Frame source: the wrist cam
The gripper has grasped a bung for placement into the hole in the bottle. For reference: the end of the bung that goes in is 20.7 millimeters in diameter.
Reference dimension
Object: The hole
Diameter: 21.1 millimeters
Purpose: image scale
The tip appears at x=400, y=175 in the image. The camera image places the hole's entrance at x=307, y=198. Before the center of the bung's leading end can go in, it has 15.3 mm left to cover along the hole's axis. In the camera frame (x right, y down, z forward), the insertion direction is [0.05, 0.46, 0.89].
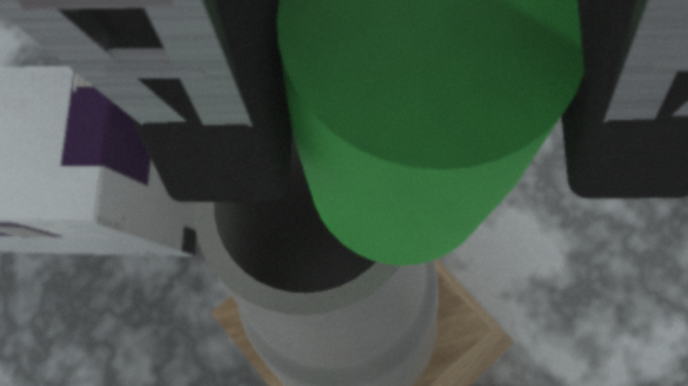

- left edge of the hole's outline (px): x=214, y=219
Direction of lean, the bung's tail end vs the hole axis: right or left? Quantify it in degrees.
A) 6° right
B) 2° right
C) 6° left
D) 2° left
A
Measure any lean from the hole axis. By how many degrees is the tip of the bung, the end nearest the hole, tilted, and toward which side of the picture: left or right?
6° to the left
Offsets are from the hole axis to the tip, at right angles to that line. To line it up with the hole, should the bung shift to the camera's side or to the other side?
the other side
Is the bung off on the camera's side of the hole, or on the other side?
the camera's side
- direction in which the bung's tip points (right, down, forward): [-0.04, 0.46, 0.89]
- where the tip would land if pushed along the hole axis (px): x=404, y=221
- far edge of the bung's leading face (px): x=381, y=94
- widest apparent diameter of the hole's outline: 190 px
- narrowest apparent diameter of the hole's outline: 179 px
